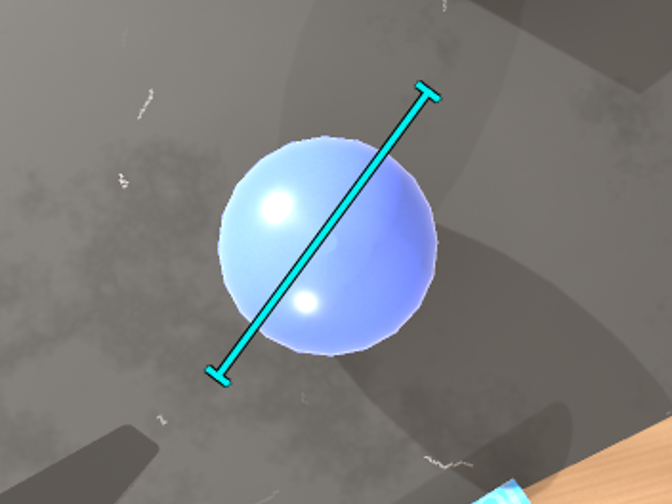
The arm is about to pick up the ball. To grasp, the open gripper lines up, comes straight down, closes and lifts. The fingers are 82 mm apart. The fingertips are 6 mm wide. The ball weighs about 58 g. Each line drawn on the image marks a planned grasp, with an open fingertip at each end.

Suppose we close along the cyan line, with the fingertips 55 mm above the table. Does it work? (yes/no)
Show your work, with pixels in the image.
Open fingertips: (217, 376) and (428, 92)
Way in: clear.
The fingers overlap it by 2 mm from their tips.
They meet a corner or a slope.
That's too steep for friction to hold.
Answer: no
